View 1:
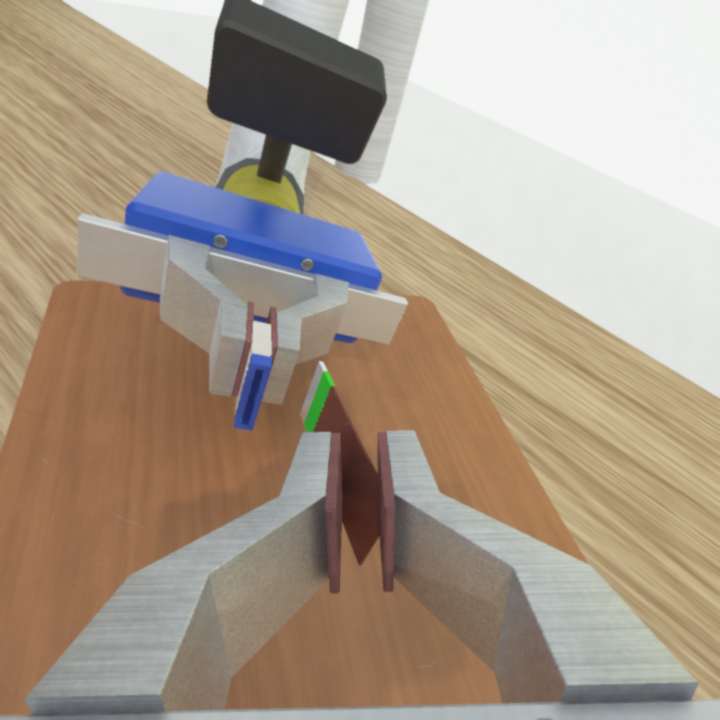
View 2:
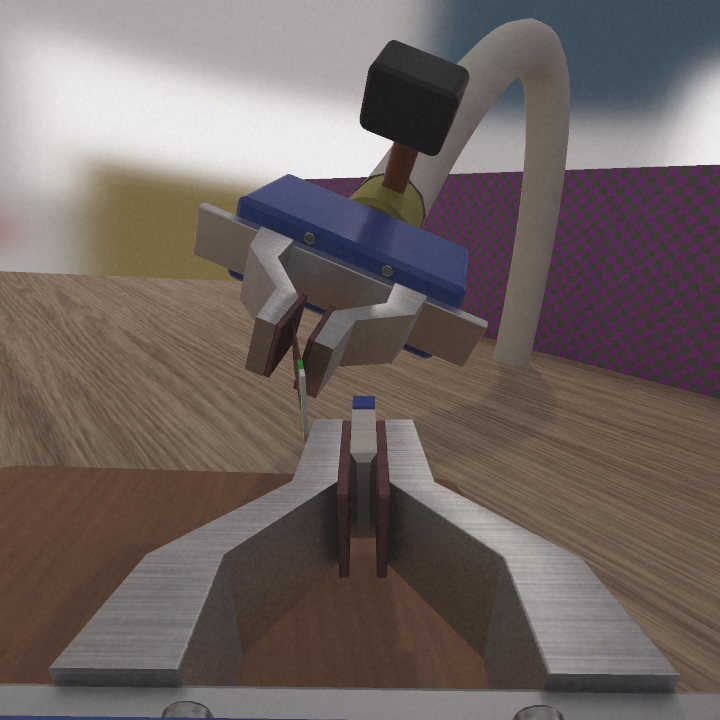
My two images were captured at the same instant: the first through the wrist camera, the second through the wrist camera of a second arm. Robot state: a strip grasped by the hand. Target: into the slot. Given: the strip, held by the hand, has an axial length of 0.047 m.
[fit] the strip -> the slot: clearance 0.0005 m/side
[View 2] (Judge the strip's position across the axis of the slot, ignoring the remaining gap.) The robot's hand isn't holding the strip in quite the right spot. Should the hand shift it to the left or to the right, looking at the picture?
It should shift it to the right.
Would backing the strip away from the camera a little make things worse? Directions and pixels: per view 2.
No
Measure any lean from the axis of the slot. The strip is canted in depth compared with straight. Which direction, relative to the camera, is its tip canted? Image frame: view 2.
Toward the camera
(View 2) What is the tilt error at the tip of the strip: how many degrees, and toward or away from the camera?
2° toward the camera
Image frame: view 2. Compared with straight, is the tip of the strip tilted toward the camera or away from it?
The tip is tilted 2° toward the camera.
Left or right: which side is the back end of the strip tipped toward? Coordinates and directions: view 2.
Left
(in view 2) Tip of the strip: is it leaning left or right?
Right.
